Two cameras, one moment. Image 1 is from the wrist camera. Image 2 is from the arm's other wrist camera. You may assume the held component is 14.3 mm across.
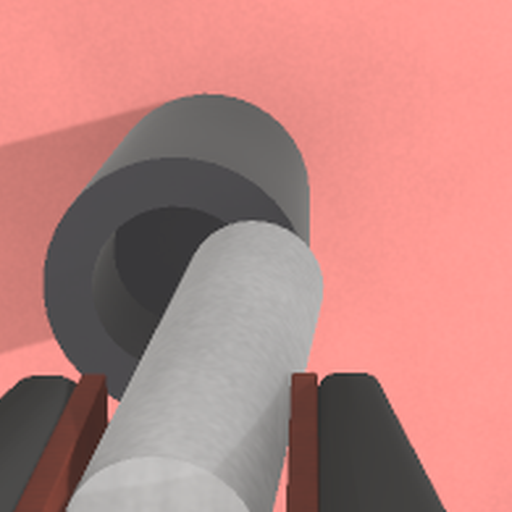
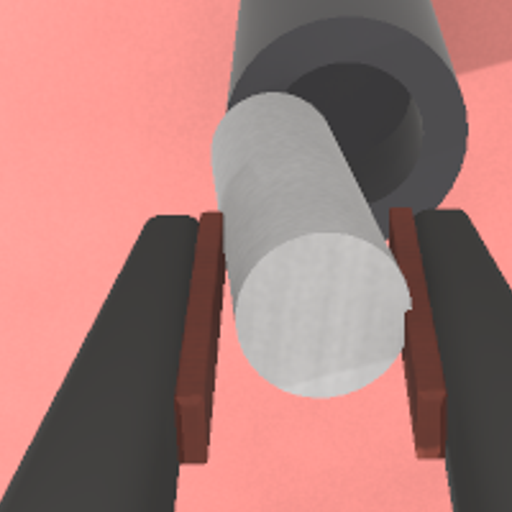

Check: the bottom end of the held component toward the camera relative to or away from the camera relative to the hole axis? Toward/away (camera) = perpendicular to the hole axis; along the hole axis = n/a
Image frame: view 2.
away

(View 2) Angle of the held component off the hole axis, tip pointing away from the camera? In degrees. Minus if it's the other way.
6.0

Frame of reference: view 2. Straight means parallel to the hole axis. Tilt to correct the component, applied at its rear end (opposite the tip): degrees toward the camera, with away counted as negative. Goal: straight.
-6.0°

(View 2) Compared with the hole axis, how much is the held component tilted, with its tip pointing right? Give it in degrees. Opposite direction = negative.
-5.5

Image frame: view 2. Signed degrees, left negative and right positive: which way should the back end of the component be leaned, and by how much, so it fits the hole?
-5.5°
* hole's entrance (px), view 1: (176, 288)
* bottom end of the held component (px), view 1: (255, 286)
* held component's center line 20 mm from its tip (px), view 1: (227, 364)
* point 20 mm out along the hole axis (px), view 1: (156, 344)
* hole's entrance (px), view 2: (346, 136)
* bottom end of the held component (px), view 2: (272, 153)
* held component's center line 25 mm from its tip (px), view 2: (293, 218)
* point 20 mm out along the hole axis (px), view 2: (352, 203)
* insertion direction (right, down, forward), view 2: [0.01, -0.46, 0.89]
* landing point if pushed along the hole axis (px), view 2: (273, 146)
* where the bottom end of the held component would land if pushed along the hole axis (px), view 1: (256, 279)
